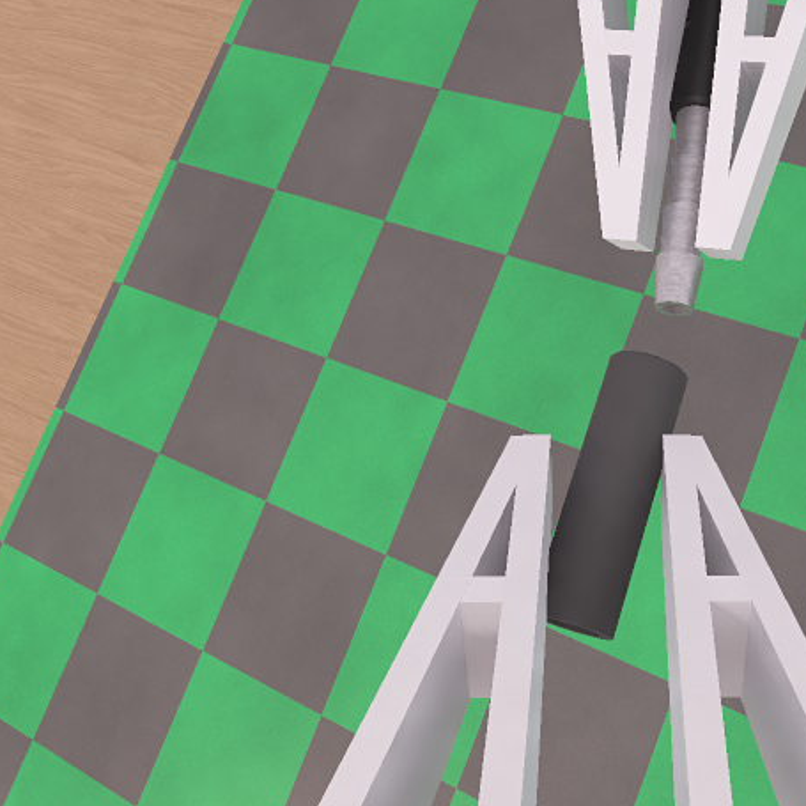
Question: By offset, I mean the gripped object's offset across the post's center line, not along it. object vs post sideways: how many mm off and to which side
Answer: 2 mm, left
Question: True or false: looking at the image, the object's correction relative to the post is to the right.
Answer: True
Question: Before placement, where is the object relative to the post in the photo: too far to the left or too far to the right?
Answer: It's too far to the left.
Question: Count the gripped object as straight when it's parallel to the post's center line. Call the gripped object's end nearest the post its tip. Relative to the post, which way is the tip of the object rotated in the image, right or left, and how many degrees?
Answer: Right, 8 degrees
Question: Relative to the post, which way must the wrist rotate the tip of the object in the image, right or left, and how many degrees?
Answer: Left, 8 degrees
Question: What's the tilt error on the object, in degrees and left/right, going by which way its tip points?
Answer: 8° right
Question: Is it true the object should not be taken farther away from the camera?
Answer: No
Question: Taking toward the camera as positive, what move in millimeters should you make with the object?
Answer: -5 mm
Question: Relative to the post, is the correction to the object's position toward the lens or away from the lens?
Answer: Away from the lens
